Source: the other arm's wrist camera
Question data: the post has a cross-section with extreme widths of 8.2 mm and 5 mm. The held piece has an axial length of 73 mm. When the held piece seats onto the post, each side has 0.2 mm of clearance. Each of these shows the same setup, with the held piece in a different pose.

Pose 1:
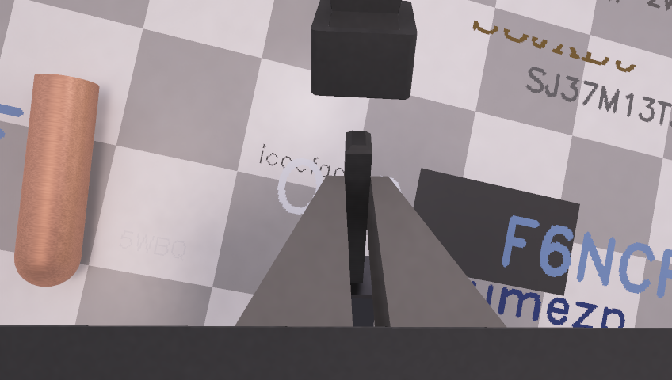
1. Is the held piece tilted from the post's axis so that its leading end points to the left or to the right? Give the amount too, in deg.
0.0 degrees
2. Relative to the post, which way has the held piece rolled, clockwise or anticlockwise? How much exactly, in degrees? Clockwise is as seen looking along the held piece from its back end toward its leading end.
Clockwise, 2.3 degrees
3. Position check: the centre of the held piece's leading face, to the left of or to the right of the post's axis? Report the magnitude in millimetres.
Left, 0.1 mm
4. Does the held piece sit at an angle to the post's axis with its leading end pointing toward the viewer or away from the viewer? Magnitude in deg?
0.0 degrees
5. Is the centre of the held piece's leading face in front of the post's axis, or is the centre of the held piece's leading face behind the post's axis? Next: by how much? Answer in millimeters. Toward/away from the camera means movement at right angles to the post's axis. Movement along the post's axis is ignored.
Behind, 3.3 mm
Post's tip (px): (358, 137)
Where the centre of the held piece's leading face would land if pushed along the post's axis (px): (358, 129)
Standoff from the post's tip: 11.2 mm

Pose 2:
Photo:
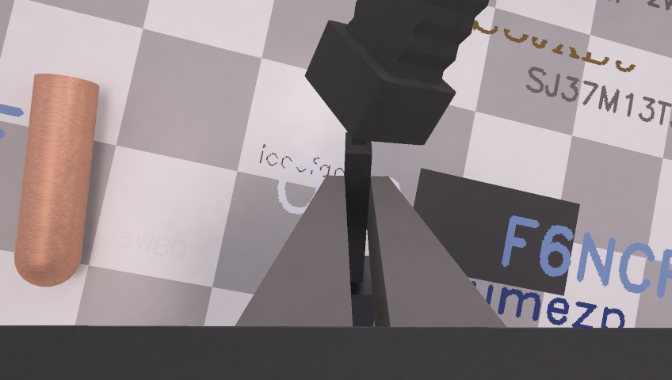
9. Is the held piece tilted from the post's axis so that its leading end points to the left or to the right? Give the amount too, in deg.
Left, 22.3 degrees
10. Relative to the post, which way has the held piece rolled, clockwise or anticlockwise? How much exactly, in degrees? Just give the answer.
Anticlockwise, 30.8 degrees
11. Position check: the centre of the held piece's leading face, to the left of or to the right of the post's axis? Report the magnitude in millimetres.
Right, 0.6 mm
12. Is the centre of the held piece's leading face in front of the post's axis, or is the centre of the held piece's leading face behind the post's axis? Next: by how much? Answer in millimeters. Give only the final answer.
In front, 1.5 mm
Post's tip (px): (358, 137)
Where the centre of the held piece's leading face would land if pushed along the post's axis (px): (361, 141)
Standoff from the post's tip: 6.5 mm

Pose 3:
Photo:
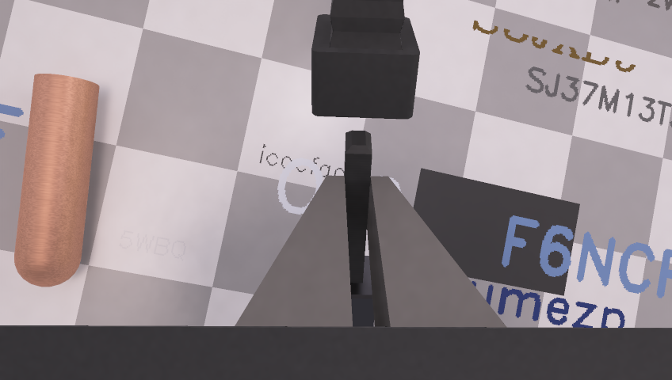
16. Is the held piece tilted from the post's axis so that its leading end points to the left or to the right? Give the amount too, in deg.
0.0 degrees
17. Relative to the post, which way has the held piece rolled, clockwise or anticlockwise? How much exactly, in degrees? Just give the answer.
0.0 degrees
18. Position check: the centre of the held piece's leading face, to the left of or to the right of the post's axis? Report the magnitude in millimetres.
0.0 mm
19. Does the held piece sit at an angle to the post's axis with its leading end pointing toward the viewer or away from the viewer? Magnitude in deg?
0.0 degrees
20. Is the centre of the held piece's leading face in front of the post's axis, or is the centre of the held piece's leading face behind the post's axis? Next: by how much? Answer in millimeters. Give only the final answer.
0.0 mm
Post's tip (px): (358, 137)
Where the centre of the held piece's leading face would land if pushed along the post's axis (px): (358, 137)
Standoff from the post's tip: 9.1 mm

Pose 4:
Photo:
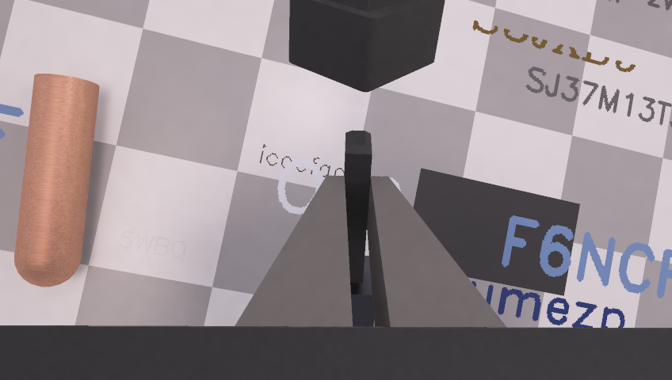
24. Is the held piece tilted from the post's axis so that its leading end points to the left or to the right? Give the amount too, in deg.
Left, 2.4 degrees
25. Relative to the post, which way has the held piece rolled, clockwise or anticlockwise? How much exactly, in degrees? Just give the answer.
Clockwise, 39.1 degrees
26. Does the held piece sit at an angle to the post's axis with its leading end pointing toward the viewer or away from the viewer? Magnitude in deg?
0.0 degrees
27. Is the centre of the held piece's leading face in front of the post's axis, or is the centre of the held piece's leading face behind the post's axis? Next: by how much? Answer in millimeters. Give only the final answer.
In front, 2.9 mm
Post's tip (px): (358, 137)
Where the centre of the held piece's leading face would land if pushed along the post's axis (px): (358, 145)
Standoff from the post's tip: 16.1 mm

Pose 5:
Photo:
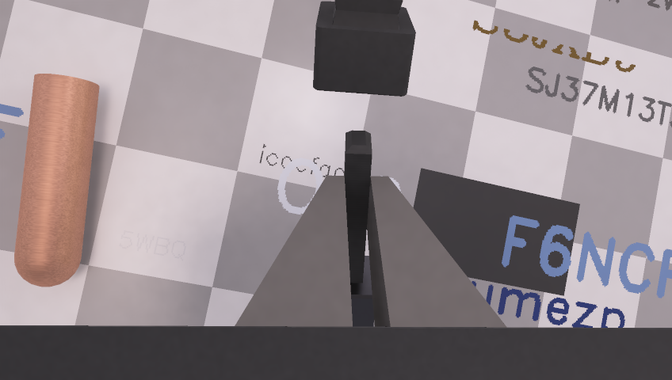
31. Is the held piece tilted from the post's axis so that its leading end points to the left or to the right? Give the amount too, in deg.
Left, 2.4 degrees
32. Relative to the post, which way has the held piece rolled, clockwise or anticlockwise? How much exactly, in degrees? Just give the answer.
0.0 degrees
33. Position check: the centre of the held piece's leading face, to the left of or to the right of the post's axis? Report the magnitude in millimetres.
Left, 0.6 mm
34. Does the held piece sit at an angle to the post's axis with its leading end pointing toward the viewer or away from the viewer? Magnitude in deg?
Toward, 2.7 degrees
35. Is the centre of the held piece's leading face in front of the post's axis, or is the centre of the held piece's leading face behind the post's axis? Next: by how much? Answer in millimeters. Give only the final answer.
Behind, 8.0 mm
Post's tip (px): (358, 137)
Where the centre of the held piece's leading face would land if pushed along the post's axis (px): (356, 118)
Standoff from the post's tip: 9.4 mm

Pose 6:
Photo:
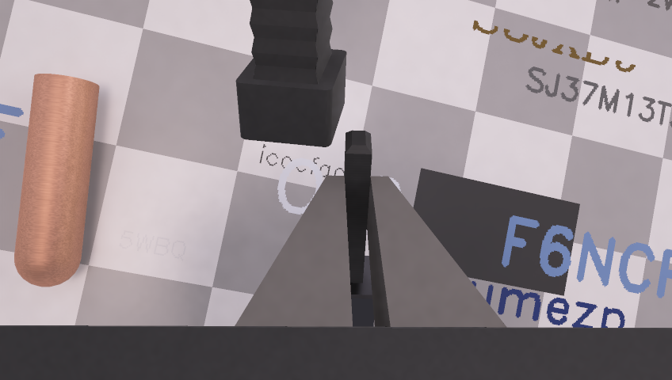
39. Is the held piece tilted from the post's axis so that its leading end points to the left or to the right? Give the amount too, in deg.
0.0 degrees
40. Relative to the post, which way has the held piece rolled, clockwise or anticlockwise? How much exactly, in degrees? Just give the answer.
Clockwise, 7.2 degrees
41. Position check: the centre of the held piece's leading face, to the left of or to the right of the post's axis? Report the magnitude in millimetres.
Left, 12.2 mm
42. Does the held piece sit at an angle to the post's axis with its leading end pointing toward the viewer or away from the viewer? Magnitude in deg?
0.0 degrees
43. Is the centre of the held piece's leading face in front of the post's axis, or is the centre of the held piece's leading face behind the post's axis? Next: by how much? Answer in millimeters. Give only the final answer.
Behind, 4.7 mm
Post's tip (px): (358, 137)
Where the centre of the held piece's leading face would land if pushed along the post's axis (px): (296, 125)
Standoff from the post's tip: 1.2 mm

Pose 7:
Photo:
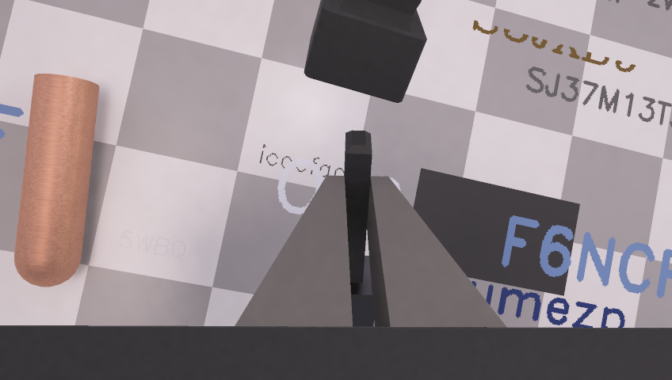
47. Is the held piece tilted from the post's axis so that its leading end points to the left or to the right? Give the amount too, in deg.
Left, 15.1 degrees
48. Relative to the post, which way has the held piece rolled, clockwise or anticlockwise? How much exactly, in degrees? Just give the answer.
0.0 degrees
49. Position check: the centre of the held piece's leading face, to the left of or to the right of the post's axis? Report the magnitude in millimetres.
Left, 1.7 mm
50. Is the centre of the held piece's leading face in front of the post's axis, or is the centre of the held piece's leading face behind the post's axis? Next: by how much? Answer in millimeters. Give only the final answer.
Behind, 0.8 mm
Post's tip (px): (358, 137)
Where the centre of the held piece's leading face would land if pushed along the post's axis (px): (350, 135)
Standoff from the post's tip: 13.6 mm
